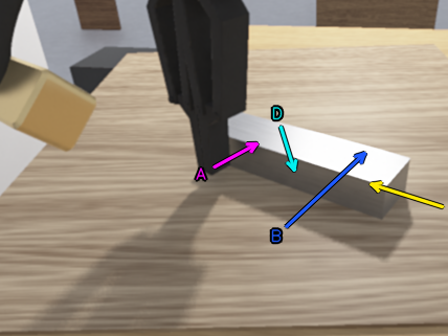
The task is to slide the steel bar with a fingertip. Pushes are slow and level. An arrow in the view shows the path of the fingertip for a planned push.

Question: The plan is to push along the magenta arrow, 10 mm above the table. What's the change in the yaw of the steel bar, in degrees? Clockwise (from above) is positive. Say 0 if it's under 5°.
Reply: 22

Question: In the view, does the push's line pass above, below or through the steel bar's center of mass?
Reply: Above it

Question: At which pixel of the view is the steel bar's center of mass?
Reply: (301, 158)

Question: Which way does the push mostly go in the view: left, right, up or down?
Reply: right

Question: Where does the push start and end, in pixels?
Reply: From (214, 167) to (256, 143)
